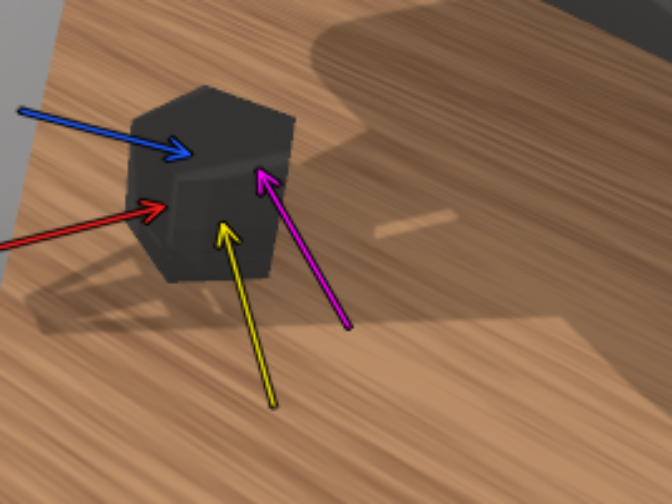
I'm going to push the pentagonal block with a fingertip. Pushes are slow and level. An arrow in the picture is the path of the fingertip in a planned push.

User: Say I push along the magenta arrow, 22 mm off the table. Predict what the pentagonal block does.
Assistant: It slides, and turns counterclockwise by about 25° (seen from above).
